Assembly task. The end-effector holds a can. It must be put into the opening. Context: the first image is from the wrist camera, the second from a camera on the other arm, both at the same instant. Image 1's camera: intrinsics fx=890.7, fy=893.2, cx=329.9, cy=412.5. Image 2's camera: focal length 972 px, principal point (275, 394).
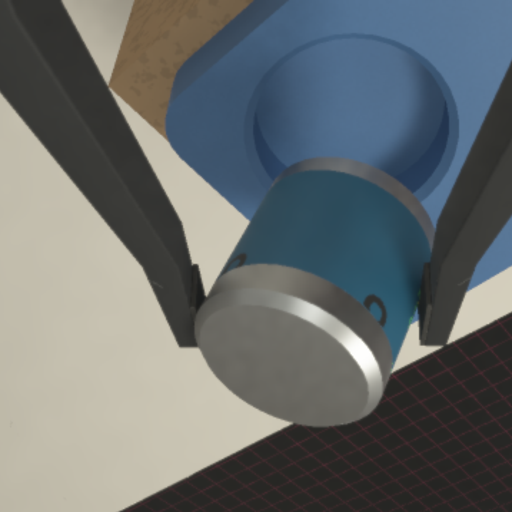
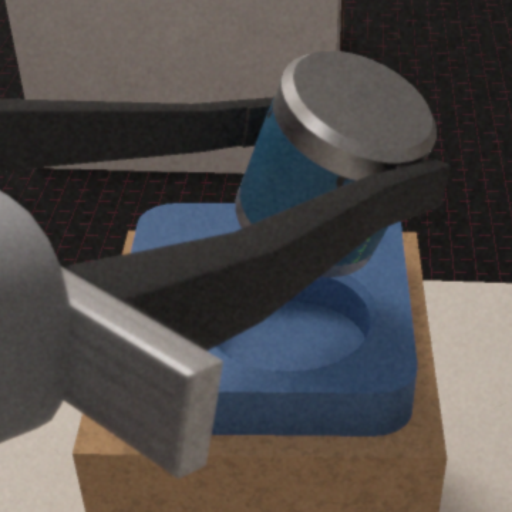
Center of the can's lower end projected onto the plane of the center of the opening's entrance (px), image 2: (302, 302)
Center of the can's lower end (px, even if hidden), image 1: (353, 225)
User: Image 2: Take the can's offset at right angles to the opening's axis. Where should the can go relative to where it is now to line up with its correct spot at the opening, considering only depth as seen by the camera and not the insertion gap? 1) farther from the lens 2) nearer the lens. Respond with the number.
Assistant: 2
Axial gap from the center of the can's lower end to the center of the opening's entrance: 23.8 mm
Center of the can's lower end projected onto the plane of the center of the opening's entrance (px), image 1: (350, 161)
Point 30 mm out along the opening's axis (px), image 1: (354, 220)
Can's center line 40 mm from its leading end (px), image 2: (362, 100)
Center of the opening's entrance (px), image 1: (351, 138)
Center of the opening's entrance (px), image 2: (288, 312)
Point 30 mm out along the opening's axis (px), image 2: (288, 216)
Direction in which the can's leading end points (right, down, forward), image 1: [0.34, -0.77, 0.54]
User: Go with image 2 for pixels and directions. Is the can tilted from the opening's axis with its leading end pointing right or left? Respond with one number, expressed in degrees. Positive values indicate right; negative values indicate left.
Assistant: -19
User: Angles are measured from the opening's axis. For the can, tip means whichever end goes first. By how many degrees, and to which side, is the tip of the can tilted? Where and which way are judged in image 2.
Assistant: 19° to the left
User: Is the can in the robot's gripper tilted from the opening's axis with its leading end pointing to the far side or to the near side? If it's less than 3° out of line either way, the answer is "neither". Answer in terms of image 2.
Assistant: Far side
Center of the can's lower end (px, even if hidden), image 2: (303, 227)
